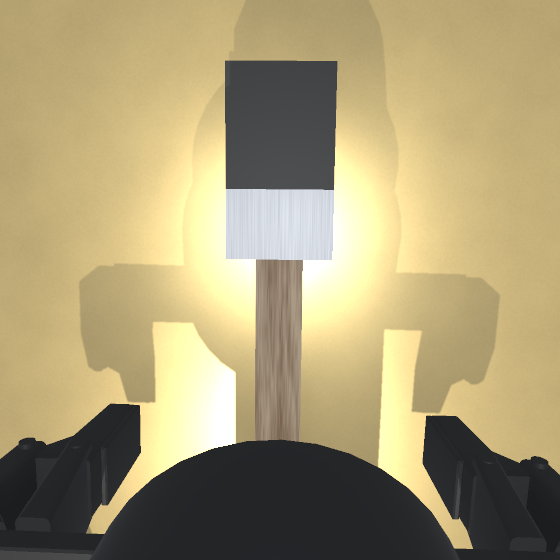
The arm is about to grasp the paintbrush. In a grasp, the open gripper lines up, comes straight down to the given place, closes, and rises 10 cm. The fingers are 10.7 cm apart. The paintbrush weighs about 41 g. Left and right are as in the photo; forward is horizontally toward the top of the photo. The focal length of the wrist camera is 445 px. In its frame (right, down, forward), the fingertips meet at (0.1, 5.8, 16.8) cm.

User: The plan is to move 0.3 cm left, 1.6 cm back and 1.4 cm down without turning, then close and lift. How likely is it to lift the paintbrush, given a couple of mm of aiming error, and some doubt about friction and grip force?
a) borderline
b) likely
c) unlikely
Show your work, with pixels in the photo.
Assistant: Open fingertips: (145, 450) and (404, 460)
Their height above the table: 0.8 cm
Way in: clear.
The fingers overlap it by 0.4 cm from their tips.
Width at the pads: 1.7 cm
Once gripped, the pads press on it head-on.
Weight: about 41 g
Center of mass: (279, 278), 7.3 cm horizontally from the middle of where it's gripped
The pads can hold that.
Answer: b
